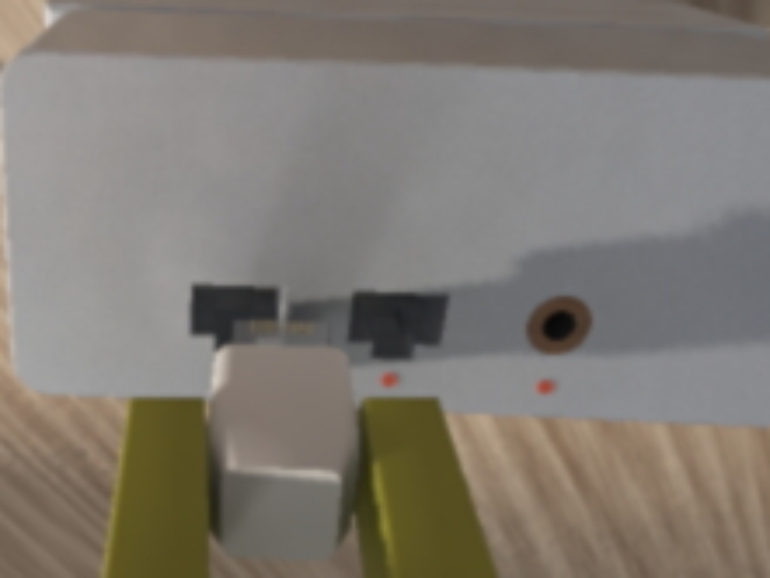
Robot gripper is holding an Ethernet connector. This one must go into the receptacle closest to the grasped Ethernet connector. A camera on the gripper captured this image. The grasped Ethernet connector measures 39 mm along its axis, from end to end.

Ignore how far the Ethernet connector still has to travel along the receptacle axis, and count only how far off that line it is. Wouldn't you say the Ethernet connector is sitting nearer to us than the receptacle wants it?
No

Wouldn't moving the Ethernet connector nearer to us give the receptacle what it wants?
Yes

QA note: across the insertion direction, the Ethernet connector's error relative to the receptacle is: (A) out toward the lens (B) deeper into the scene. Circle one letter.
B

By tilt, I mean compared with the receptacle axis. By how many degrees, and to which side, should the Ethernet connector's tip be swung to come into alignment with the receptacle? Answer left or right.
2.8 degrees, left

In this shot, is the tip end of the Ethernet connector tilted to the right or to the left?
It's tilted to the right.

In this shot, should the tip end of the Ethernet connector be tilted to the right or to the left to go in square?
It should be tilted to the left.

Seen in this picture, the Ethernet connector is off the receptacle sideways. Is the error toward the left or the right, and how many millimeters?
Toward the right, 5.0 mm
